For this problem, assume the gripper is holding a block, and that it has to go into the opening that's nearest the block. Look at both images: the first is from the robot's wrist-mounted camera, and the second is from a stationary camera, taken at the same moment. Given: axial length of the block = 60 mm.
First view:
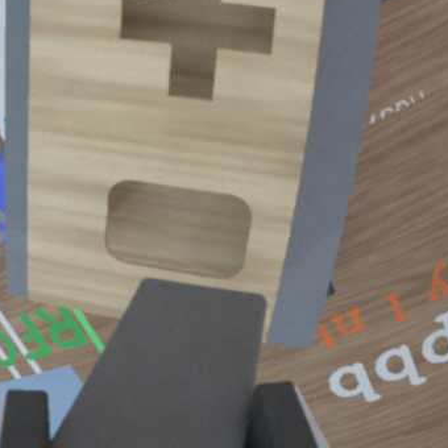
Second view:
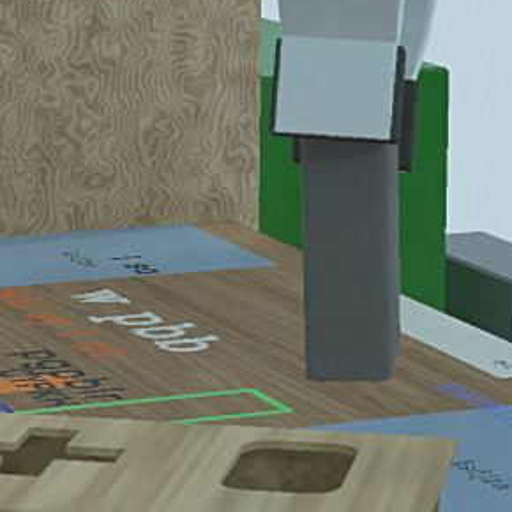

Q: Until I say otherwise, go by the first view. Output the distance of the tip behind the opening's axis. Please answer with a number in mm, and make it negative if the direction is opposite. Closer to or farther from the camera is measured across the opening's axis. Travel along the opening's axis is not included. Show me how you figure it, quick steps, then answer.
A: The first view: tip at (200, 316), opening at (176, 230)
The second view: tip at (353, 360), opening at (289, 466)
Let g be the gap along the axis, d the offset away from the first view's camera, and s the offset to the right in the first view
s ≈ 12.2 mm
In the first view it looks 18.0 mm out along the axis: 0.46 g + 0.88 d - 0.07 s = 18.0
In the second view it looks 22.5 mm out along the axis: 0.96 g - 0.07 d + 0.26 s = 22.5
Solving: g = 20.9 mm, d = 10.5 mm
Final answer: 10.5

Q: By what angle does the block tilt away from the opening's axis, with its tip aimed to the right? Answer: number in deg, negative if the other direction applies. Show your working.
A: Tip at (200, 316)
30 mm back along its center line: (174, 392)
If it were straight, that would be at (180, 396)
The difference has a component of 7.1 px to the left
At about 4.86 px/mm, that's 7.1 / 4.86 = 1.5 mm
Its back end leans asin(1.5 / 30) = 3° that way, so its tip points to the right
Final answer: 3

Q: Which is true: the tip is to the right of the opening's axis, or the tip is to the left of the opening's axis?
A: Right

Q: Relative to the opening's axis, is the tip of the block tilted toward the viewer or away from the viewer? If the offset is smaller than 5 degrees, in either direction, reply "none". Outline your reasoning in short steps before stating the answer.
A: Tip at (200, 316)
30 mm back along its center line: (174, 392)
If it were straight, that would be at (180, 396)
The difference has a component of 2.3 px toward the viewer
At about 3.55 px/mm, that's 2.3 / 3.55 = 0.6 mm
Its back end leans asin(0.6 / 30) = 1° that way, so its tip points away from the viewer
Final answer: none

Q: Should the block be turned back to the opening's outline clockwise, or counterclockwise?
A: clockwise

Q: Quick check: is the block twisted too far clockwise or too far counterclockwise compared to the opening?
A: counterclockwise
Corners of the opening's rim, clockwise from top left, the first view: (108, 176), (255, 197), (240, 282), (103, 259)
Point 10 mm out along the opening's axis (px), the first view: (169, 247)
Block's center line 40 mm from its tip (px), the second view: (350, 177)
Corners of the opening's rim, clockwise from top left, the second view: (245, 438), (362, 445), (336, 495), (213, 488)
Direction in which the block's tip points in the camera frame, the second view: [0.02, 0.98, 0.18]
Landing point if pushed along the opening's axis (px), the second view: (352, 455)
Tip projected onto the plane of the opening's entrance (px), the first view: (209, 274)
